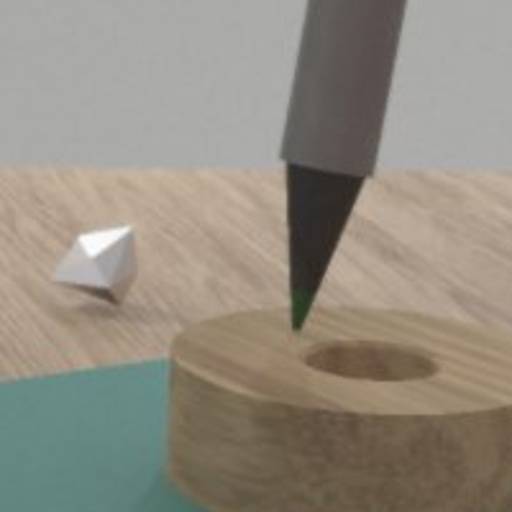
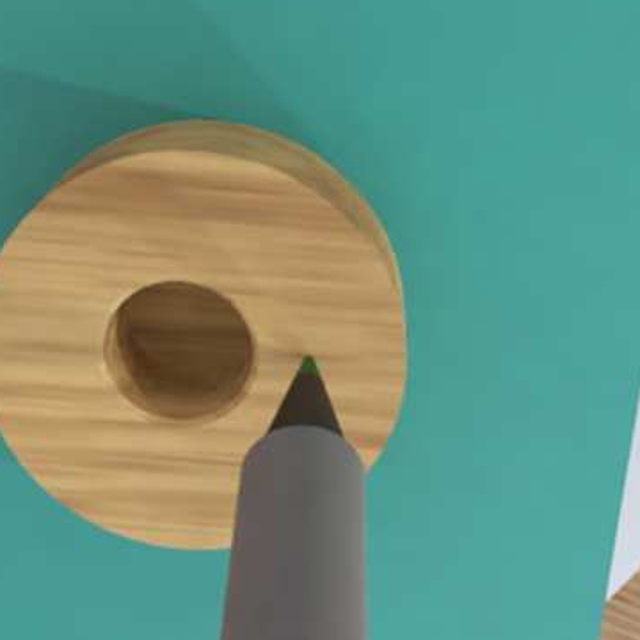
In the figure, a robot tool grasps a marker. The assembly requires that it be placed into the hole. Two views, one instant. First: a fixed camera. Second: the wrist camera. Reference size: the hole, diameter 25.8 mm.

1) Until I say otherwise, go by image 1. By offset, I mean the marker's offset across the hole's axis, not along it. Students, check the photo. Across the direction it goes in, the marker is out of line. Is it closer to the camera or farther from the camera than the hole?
Farther

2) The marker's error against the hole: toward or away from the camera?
Away
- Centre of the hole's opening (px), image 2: (177, 353)

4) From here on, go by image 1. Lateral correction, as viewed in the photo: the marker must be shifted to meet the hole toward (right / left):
Right
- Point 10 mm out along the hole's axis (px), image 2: (169, 376)

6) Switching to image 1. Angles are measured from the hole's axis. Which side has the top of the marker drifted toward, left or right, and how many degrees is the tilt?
Right, 7°

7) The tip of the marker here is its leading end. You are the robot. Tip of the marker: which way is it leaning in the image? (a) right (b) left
b
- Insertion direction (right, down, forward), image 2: [0.01, -0.31, 0.95]
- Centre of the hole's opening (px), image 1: (372, 360)
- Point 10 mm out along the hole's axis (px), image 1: (375, 308)
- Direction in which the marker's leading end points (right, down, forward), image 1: [-0.20, 0.97, 0.13]

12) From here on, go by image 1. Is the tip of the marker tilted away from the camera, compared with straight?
No

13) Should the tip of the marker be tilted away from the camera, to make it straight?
Yes
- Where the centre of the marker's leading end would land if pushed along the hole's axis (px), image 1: (296, 331)
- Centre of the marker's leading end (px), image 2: (309, 360)
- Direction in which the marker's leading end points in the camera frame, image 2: [0.00, -0.48, 0.88]
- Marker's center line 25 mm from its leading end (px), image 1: (319, 204)
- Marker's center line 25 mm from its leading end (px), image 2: (304, 447)
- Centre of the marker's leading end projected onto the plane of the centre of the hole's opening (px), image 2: (309, 359)
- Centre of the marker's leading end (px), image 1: (296, 329)
